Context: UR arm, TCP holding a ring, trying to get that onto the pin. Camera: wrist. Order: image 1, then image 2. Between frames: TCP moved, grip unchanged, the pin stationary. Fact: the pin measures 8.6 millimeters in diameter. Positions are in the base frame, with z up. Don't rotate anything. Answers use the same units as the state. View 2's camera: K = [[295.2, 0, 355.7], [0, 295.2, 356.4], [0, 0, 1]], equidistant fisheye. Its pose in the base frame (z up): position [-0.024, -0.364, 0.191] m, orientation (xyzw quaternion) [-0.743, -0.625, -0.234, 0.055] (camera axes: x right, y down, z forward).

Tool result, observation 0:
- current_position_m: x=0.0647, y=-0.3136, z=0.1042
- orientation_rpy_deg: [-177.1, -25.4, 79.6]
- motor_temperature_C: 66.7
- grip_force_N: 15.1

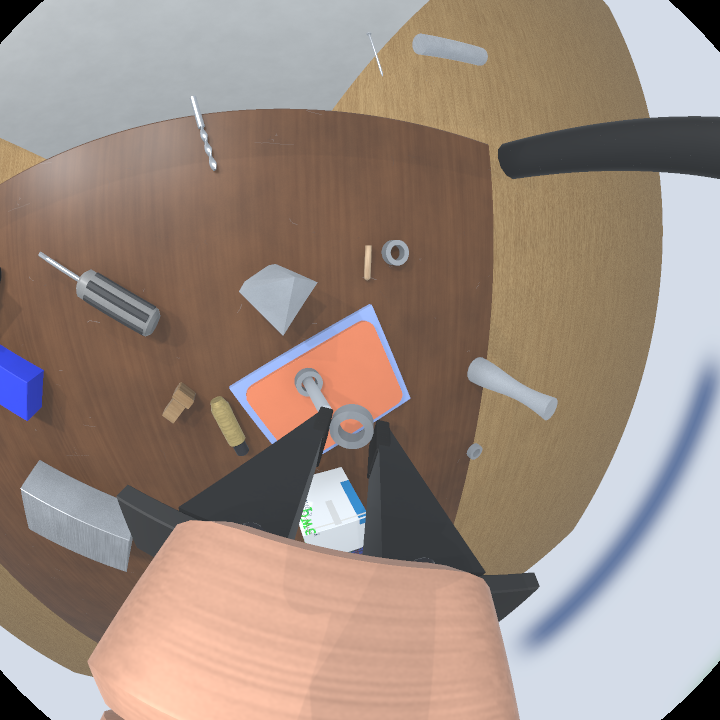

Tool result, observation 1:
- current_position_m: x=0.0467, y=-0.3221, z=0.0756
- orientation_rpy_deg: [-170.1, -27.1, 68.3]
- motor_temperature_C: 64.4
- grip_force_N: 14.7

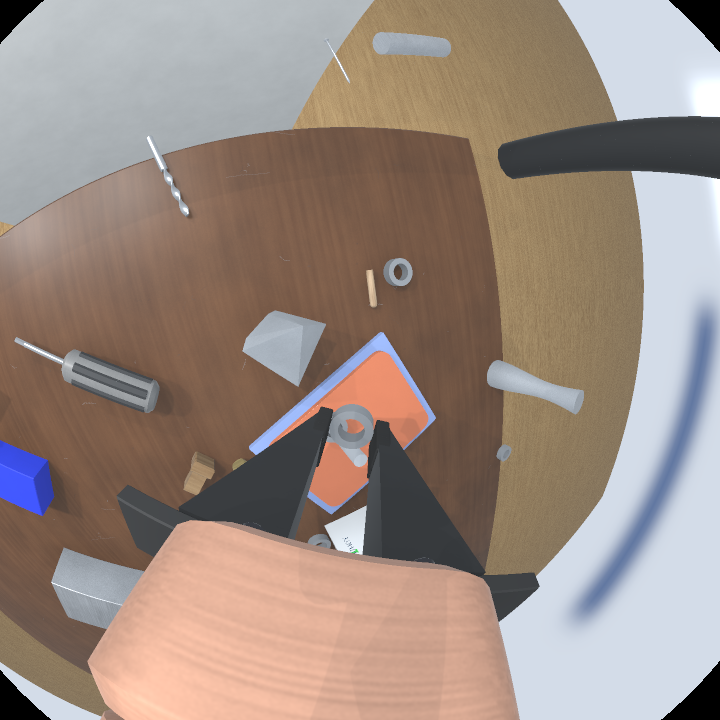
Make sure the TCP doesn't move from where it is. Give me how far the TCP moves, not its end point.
x=0.0000, y=0.0000, z=0.0000
